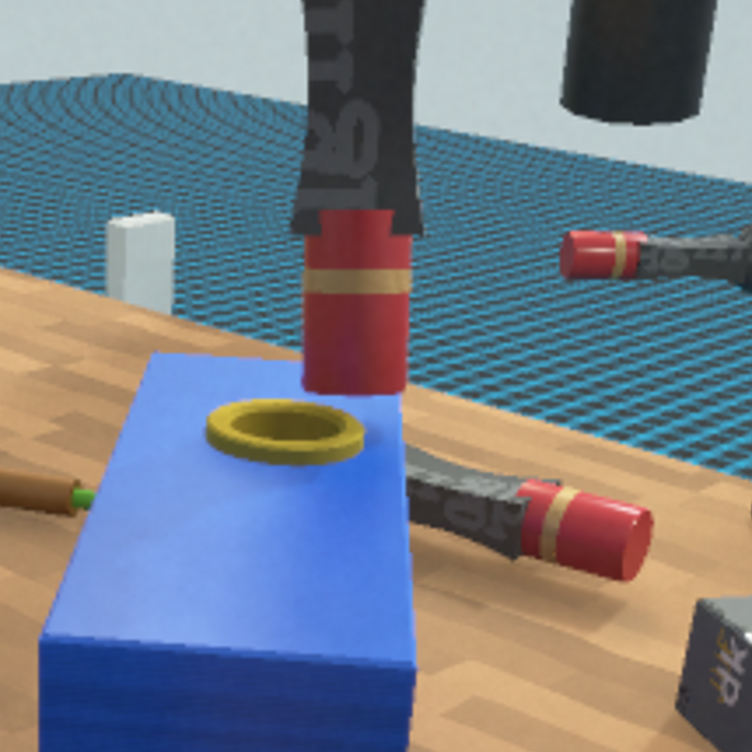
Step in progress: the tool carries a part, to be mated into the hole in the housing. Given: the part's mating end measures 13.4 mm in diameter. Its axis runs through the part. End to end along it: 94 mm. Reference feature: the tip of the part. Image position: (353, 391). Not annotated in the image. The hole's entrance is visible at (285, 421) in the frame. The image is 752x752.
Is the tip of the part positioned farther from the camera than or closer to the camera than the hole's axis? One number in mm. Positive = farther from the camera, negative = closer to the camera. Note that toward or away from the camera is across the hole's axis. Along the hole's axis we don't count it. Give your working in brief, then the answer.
Tip at (353, 391), hole at (285, 421)
Gap along the axis ≈ 2.0 mm
Pushed straight in, it lands at (352, 407)
Its miss has a component of 19.1 px farther from the camera
Scale that way ≈ 2.37 px/mm
Offset = 19.1 / 2.37 = 8.1 mm
=> 8.1
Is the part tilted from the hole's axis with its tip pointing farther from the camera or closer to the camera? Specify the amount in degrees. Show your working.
If it were straight, the part would be seen about 74° from end-on
It's seen about 85° from end-on
Its back end leans 85 - 74 = 11° farther from the camera, so its tip points closer to the camera
=> Closer, 11°
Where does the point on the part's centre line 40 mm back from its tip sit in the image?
(363, 54)
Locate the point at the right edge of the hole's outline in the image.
(340, 425)
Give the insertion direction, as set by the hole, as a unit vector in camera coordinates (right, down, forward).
[-0.04, 0.87, 0.49]
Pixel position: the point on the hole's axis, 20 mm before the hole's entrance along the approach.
(297, 258)
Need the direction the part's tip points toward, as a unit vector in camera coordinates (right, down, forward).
[0.00, 0.95, 0.30]
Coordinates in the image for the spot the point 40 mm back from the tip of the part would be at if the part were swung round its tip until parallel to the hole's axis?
(384, 55)
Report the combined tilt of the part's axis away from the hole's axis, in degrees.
12°
